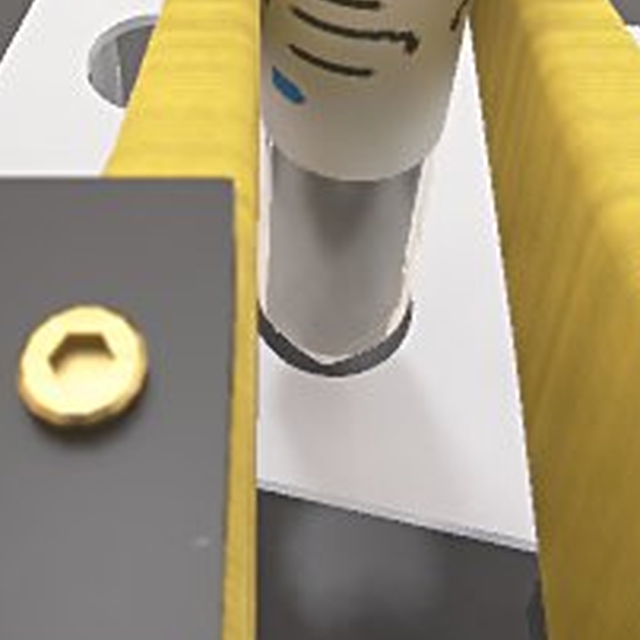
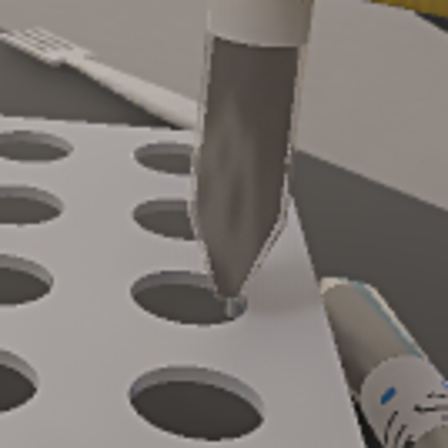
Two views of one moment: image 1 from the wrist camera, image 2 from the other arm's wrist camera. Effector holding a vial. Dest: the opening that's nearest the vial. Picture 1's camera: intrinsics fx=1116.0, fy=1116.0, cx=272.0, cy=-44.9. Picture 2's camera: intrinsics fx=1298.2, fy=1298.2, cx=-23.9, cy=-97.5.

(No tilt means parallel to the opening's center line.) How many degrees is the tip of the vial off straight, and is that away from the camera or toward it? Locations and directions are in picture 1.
2°, away from the camera
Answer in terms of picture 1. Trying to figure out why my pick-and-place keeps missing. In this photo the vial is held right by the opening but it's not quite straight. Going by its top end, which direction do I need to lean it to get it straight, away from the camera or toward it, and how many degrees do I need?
Away from the camera, 2°
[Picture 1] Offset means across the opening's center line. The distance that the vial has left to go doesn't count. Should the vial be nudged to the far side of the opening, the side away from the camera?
Yes
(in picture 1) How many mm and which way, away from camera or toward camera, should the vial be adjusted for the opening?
6.1 mm away from the camera.
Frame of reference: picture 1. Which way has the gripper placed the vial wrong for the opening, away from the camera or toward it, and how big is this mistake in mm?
Toward the camera, 6.1 mm.
